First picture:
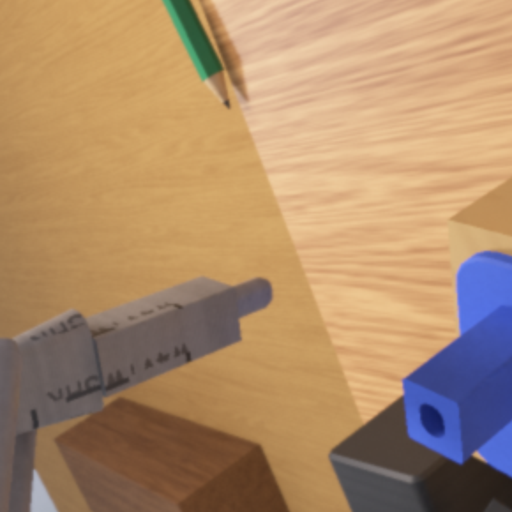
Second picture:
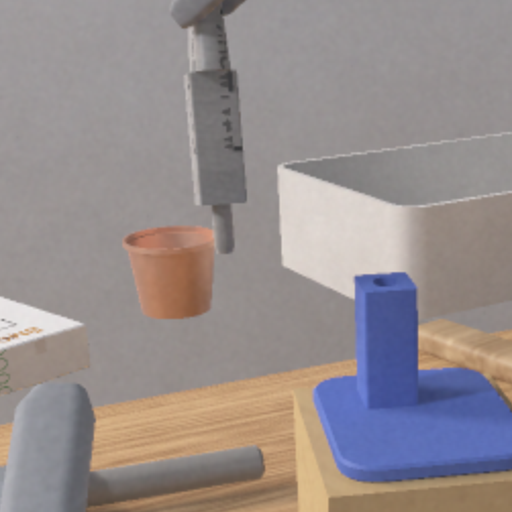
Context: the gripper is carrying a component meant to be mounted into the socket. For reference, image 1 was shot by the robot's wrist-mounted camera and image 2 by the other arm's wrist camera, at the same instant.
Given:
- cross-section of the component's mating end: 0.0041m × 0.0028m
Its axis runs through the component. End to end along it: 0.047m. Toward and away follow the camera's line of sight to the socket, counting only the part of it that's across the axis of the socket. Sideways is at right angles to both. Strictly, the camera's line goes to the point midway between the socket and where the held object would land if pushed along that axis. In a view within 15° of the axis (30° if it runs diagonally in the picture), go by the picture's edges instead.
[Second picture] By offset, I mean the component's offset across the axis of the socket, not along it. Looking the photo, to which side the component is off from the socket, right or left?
Left

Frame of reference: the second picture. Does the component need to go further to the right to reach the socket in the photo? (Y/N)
Y

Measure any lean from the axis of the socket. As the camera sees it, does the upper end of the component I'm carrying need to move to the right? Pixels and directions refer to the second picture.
Yes

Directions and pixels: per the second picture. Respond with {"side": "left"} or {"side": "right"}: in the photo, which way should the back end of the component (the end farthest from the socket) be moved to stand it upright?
{"side": "right"}

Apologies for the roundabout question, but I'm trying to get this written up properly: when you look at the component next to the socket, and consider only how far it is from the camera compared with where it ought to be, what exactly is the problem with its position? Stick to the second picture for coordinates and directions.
It's too far from the camera

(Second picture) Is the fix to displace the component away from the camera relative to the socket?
No

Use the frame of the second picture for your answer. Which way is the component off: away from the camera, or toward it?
away

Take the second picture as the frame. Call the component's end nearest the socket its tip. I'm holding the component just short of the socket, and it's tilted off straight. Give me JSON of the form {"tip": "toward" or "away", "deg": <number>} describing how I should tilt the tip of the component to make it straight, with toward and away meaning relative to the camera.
{"tip": "away", "deg": 11}
